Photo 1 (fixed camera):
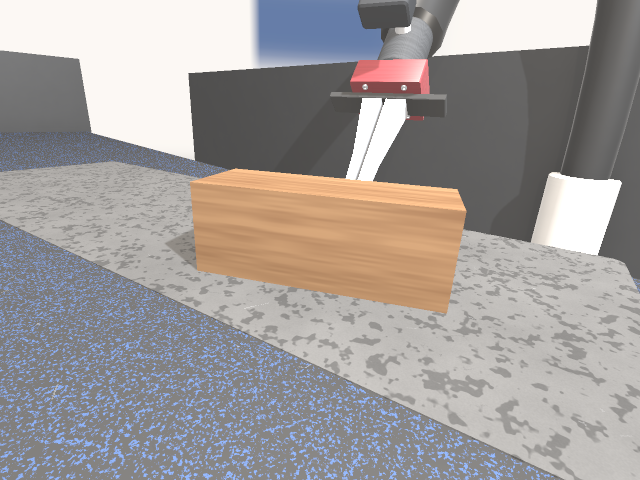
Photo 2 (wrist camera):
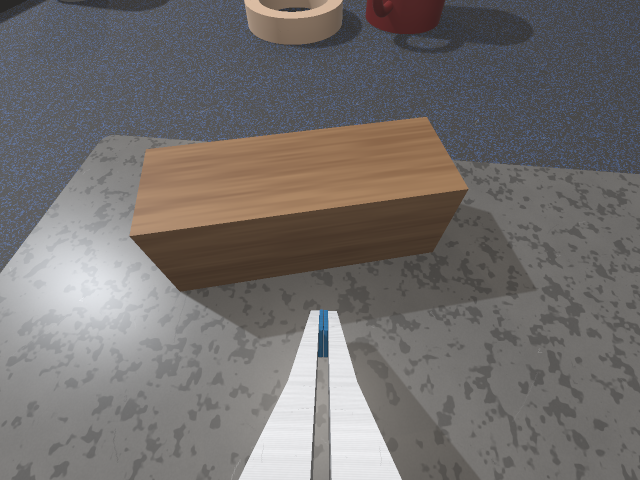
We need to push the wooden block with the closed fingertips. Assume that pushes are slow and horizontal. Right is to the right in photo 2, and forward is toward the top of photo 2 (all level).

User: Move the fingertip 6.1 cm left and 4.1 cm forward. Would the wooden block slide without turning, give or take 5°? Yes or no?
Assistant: No
